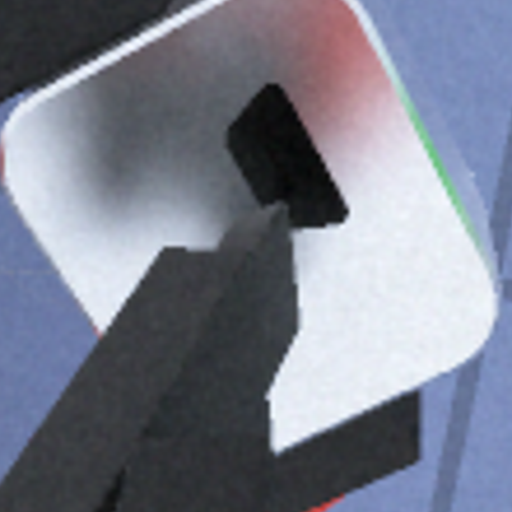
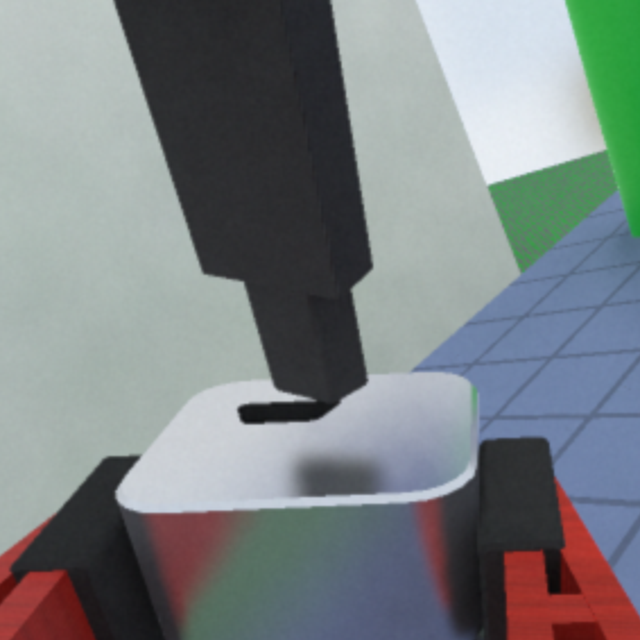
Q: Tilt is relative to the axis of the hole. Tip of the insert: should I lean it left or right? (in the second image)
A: Left.

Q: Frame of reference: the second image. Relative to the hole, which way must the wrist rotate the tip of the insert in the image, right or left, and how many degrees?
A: Left, 4 degrees

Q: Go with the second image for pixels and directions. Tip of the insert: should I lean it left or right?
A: Left.

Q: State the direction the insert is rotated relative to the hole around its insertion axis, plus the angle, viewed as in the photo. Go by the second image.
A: clockwise, 24°

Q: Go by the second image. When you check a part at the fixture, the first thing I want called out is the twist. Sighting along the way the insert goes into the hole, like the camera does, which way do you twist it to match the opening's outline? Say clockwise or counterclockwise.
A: counterclockwise

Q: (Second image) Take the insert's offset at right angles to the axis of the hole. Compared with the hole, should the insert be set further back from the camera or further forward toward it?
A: Further back

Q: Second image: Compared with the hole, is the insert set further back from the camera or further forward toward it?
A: Further forward

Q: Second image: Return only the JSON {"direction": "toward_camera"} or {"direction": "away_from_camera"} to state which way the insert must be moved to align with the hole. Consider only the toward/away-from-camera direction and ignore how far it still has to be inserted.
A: {"direction": "away_from_camera"}

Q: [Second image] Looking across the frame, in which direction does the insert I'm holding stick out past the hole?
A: To the right.

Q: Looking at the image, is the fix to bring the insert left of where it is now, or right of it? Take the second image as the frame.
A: The fix is to bring it left.

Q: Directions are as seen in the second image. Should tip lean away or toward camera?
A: toward
